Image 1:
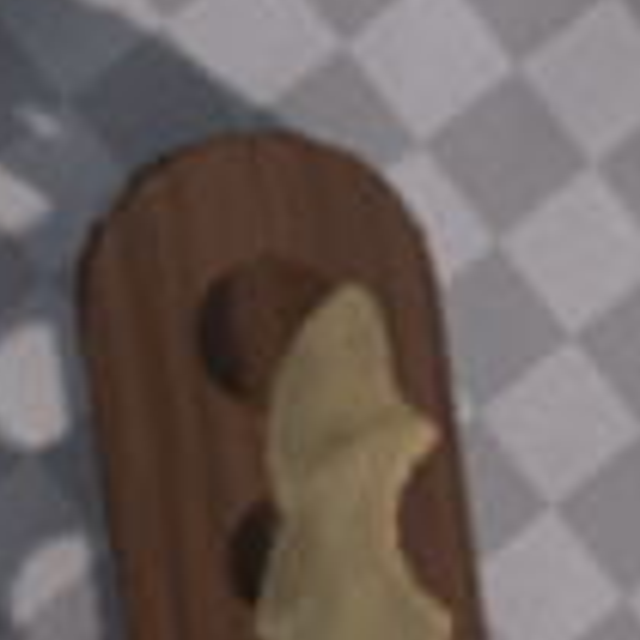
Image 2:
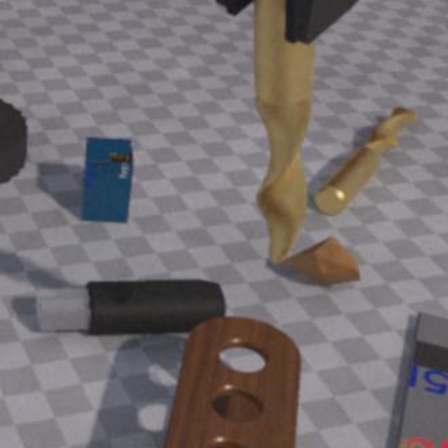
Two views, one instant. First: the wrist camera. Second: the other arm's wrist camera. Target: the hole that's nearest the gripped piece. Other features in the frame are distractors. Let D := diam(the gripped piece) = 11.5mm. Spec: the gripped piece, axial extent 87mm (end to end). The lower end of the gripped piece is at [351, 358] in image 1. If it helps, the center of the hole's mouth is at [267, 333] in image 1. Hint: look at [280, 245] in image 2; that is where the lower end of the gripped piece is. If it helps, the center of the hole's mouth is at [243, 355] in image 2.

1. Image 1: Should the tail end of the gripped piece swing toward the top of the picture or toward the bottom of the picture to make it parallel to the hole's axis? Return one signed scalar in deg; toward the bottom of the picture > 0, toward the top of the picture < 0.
-19
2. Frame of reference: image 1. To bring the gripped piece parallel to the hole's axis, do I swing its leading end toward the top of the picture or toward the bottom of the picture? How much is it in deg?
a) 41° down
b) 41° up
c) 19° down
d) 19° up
c
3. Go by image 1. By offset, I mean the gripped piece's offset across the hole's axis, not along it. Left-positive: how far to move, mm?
3.1 mm
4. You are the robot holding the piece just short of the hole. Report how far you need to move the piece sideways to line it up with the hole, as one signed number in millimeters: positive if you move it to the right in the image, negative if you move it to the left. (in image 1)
-3.1 mm
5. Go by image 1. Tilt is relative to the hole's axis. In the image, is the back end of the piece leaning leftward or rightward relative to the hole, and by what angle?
Leftward, 6°
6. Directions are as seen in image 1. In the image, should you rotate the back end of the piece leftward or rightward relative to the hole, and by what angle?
Rightward, 6°
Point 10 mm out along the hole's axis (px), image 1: [277, 339]
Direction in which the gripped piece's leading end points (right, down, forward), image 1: [-0.05, -0.45, 0.89]
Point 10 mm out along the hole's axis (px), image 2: [249, 324]
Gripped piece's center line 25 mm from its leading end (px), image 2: [281, 170]
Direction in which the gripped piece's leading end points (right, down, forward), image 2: [0.16, 0.58, 0.80]
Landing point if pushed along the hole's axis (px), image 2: [254, 358]
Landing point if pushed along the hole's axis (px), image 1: [304, 336]
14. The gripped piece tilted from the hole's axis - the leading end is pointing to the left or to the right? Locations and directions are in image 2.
Right
